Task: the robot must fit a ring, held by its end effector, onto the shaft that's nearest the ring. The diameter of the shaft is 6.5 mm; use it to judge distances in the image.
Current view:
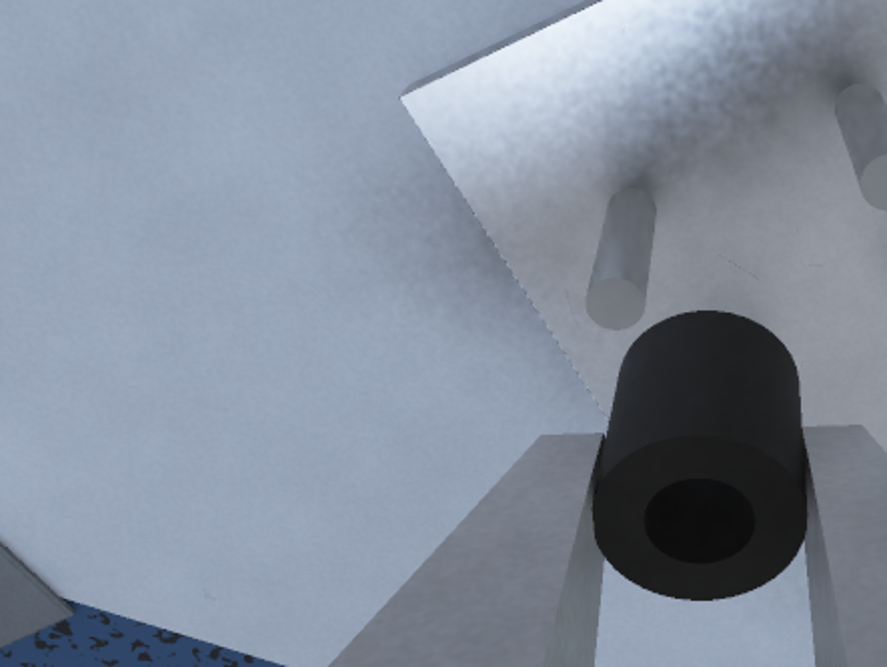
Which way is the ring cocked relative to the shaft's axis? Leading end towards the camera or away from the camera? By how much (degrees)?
3° towards
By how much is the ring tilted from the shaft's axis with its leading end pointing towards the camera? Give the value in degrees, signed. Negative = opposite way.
3
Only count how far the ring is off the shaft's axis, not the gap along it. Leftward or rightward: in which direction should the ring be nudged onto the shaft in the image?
Leftward
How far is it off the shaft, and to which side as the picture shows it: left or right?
10.2 mm to the right
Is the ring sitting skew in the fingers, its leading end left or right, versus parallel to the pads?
Right
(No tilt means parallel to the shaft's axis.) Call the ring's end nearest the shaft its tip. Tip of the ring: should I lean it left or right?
Left.
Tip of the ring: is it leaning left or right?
Right.
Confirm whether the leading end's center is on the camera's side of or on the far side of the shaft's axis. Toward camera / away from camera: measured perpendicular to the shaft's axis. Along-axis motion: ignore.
Camera's side
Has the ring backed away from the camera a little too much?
No
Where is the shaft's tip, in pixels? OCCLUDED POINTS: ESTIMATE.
x=615, y=304
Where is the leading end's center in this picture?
x=709, y=386
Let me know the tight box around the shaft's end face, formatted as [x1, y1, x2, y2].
[585, 277, 645, 330]
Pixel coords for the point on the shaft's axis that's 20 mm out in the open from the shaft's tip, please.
x=597, y=405
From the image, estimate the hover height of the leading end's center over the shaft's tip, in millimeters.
18.0
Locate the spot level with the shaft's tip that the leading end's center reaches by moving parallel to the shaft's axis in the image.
x=709, y=298
